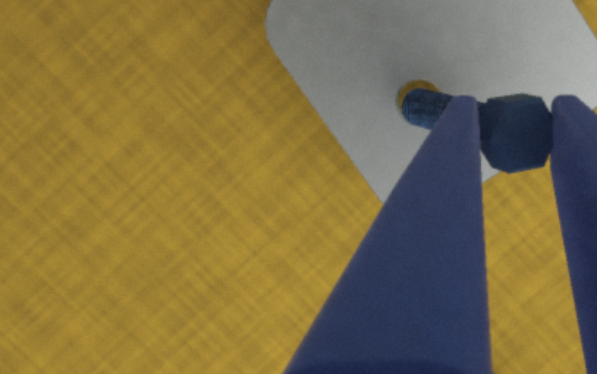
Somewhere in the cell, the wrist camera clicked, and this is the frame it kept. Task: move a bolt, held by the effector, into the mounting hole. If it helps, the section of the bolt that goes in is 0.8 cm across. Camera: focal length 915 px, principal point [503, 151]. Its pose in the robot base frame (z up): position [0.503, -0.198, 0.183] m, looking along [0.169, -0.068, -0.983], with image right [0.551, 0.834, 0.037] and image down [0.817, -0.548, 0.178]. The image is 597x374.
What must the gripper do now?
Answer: Swing the bolt's rear end 29.5 degrees left, pivoting on its tip. Then push it straight in.
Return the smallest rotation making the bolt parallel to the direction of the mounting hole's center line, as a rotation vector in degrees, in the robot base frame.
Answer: [24, -17, 0]
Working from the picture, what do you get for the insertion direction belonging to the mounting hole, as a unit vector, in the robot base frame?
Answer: [0.00, 0.00, -1.00]
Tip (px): [417, 106]
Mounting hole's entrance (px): [420, 102]
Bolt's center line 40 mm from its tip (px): [520, 134]
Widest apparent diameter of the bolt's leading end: 37 px
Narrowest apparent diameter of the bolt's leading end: 32 px
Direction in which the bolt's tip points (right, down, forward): [-0.52, -0.16, 0.84]
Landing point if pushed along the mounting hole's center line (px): [418, 103]
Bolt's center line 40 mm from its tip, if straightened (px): [404, 137]
